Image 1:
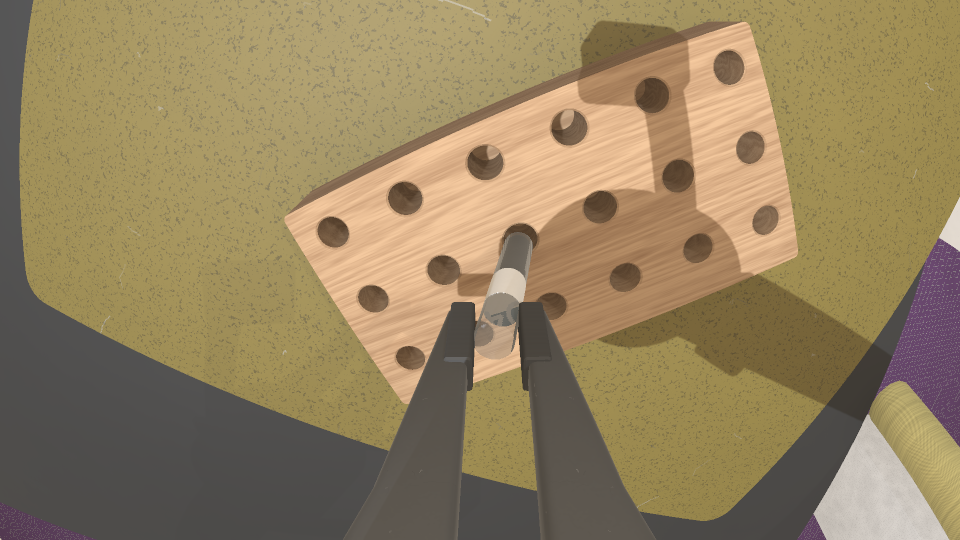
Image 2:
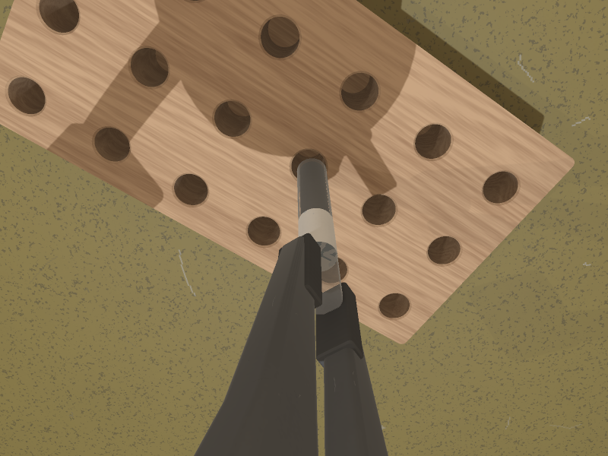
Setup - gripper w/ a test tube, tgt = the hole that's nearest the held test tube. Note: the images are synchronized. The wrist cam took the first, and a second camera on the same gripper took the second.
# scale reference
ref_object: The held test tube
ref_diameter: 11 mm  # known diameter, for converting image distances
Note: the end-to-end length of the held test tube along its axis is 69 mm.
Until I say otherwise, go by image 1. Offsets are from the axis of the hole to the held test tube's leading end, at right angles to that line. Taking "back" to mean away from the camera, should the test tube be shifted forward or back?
forward
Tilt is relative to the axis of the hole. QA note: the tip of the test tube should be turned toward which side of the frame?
Left
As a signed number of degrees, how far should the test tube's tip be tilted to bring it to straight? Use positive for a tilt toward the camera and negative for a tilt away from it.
+4°
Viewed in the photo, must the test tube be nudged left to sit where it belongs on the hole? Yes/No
No
